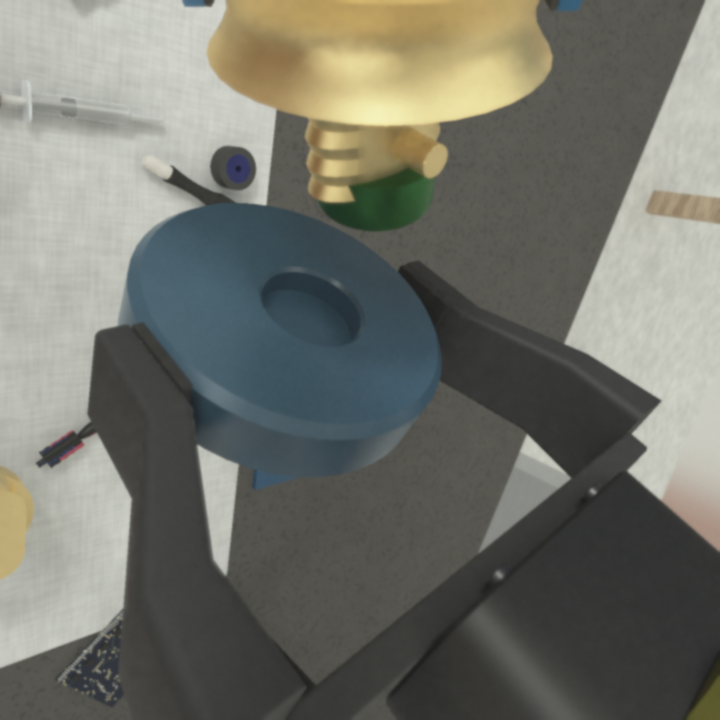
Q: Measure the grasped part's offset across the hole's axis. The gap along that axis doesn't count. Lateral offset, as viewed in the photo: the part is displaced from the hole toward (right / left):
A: Right

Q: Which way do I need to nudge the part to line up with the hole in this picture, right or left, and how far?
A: Left, 2 mm

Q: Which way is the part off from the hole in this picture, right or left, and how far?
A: Right, 2 mm

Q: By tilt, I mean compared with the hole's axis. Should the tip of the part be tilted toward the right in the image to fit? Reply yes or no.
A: no

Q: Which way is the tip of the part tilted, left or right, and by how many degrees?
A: Right, 21 degrees

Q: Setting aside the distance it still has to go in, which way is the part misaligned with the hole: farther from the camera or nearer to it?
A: Farther

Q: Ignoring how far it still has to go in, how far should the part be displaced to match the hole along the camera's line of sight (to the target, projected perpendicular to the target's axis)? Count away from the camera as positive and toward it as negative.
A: -4 mm

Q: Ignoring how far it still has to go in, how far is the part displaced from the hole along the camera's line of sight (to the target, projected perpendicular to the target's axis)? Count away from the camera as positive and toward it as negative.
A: +4 mm

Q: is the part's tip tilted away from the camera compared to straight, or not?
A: yes

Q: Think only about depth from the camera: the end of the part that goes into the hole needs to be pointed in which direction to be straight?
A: Toward the camera

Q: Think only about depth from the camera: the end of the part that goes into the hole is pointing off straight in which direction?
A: Away from the camera
